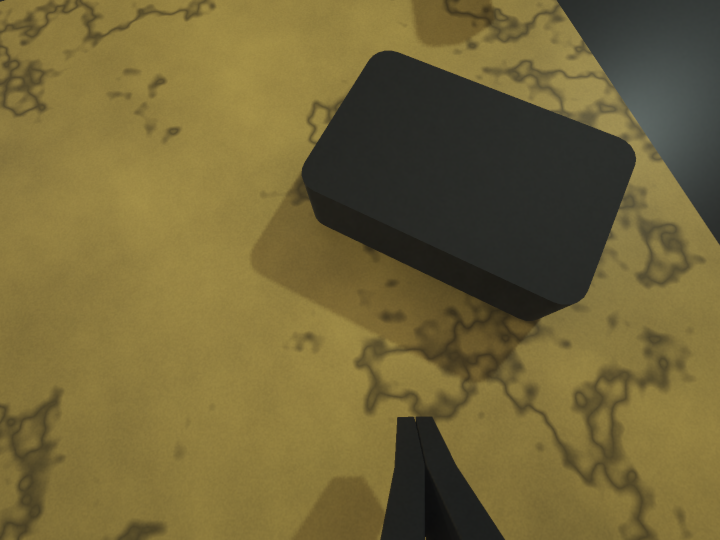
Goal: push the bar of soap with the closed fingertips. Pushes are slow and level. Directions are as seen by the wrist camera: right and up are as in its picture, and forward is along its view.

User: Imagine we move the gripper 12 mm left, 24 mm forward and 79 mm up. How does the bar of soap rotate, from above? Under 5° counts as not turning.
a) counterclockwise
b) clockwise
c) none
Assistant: b

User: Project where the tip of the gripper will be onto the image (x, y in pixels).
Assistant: [368, 172]

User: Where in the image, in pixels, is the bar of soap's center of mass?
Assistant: [458, 184]

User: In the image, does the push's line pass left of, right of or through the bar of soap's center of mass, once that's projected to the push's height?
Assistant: Left of it
